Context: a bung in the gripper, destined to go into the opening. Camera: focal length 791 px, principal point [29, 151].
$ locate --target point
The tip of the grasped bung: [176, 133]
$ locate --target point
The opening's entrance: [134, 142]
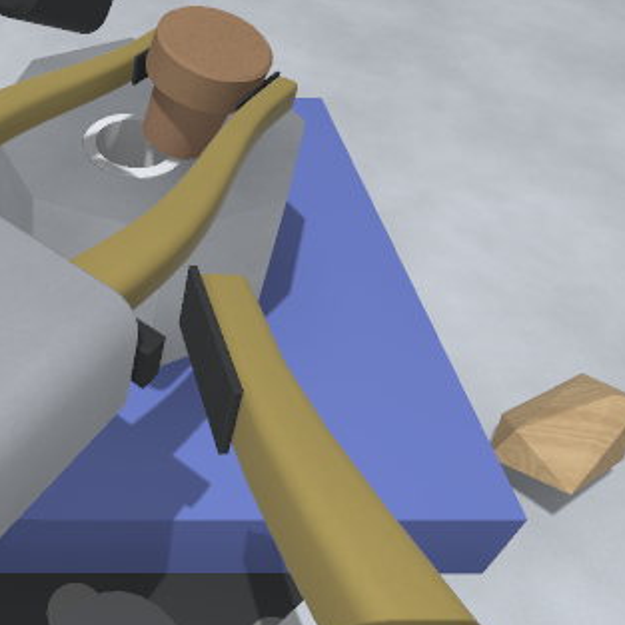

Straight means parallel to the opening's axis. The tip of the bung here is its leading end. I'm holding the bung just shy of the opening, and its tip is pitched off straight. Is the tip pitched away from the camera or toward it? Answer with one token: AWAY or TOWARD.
AWAY
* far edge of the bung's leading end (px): [179, 111]
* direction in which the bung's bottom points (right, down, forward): [-0.16, 0.69, 0.70]
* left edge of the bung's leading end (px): [142, 125]
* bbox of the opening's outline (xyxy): [95, 119, 173, 167]

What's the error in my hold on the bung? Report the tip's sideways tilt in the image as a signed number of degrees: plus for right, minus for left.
-11°
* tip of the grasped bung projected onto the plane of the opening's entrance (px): [175, 142]
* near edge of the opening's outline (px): [130, 167]

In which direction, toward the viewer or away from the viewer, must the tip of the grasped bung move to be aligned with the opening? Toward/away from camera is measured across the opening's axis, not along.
toward
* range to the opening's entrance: 25.8 cm
